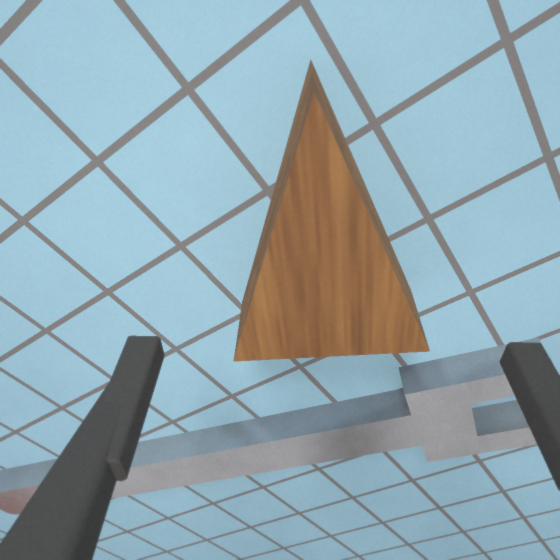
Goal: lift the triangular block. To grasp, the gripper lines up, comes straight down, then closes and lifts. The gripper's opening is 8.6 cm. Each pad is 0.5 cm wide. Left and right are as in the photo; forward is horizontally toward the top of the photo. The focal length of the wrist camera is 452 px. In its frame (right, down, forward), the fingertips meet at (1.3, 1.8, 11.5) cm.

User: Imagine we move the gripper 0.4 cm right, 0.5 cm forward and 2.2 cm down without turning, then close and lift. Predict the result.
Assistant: It's held firmly, and lifts cleanly.

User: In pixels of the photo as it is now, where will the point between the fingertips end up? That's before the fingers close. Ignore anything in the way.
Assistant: (341, 280)

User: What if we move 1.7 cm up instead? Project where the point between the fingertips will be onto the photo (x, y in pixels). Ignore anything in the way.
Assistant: (335, 405)

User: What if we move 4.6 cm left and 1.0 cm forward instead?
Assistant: (142, 317)

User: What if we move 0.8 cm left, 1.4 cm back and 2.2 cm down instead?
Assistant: (297, 327)

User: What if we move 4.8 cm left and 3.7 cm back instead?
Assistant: (165, 428)

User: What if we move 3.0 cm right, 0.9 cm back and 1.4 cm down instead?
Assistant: (430, 338)

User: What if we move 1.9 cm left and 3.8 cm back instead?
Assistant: (259, 432)
